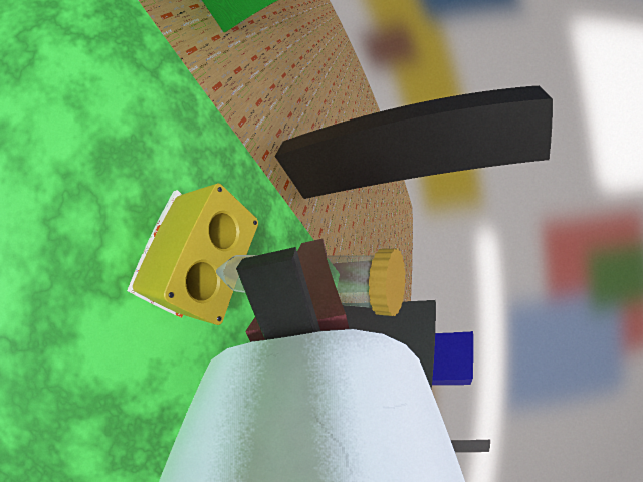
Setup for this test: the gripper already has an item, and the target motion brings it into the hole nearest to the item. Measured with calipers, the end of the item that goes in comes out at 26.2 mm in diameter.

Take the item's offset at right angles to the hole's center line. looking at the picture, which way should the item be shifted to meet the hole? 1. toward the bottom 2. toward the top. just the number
1
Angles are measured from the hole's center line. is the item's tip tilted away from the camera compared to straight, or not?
yes
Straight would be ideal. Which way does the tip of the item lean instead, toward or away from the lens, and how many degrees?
Away from the lens, 2°
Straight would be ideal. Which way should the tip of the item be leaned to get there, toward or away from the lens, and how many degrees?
Toward the lens, 2°
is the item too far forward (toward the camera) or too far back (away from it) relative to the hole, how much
too far back, 9.0 mm
